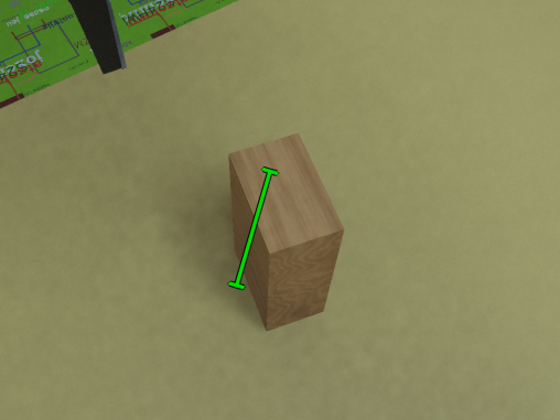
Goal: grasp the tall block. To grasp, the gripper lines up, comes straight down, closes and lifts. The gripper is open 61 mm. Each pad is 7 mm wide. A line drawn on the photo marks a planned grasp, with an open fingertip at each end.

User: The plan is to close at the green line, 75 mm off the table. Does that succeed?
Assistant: No
